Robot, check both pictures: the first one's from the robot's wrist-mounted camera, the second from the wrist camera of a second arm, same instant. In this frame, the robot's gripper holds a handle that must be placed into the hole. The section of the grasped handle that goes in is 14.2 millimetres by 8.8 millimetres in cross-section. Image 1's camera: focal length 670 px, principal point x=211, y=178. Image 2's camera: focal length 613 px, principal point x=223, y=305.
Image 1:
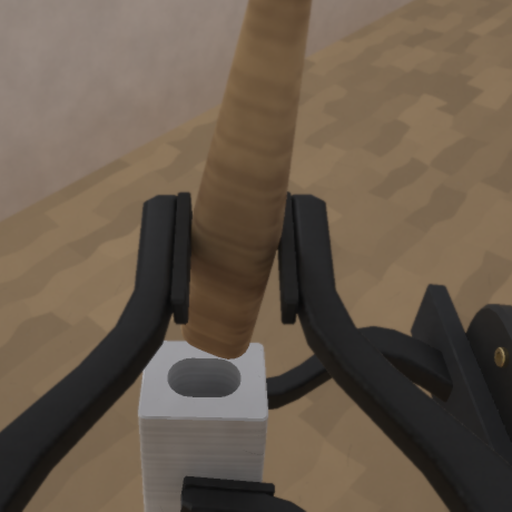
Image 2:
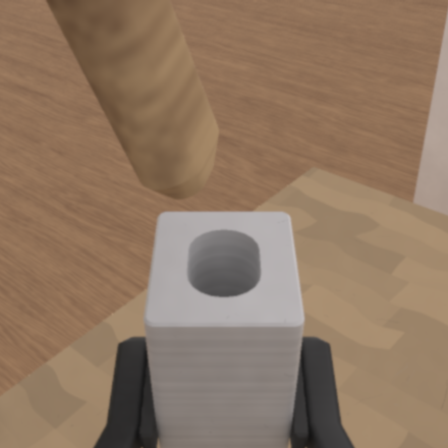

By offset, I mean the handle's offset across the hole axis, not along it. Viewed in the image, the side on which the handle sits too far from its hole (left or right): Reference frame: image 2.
Left
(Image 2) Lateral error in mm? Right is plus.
-4.4 mm
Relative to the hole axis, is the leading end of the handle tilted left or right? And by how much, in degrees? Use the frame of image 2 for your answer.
Right, 19°
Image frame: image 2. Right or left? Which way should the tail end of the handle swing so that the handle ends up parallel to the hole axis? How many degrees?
Right, 19°
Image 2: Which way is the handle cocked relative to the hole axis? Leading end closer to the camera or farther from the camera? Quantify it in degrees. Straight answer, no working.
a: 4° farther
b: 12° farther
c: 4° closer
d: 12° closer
a
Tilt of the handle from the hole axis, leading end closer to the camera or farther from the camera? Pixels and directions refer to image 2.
Farther
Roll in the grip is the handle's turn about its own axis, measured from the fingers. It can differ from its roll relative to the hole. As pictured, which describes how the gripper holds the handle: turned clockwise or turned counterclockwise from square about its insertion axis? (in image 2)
It's held turned clockwise from square.
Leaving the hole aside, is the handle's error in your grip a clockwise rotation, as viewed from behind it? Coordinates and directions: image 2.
Yes
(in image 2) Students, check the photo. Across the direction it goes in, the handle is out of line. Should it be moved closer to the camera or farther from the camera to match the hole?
Farther
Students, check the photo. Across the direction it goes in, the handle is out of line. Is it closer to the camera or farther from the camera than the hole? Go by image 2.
Closer
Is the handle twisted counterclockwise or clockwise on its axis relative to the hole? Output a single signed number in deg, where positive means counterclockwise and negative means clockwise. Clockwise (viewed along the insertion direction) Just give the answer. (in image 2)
-19
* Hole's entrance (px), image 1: x=204, y=377
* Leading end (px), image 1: x=213, y=342
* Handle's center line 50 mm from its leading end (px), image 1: x=243, y=191
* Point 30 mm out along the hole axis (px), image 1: x=205, y=272
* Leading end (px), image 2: x=190, y=178
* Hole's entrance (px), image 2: x=224, y=261
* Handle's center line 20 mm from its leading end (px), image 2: x=126, y=33
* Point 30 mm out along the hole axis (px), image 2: x=224, y=61
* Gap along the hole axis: 15.4 mm
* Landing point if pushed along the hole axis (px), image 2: x=194, y=269
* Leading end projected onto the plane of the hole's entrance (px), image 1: x=212, y=393
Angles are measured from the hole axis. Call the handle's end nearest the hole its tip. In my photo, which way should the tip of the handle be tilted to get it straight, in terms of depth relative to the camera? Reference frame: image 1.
Toward the camera
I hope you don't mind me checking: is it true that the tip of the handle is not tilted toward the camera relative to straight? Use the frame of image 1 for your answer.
Yes
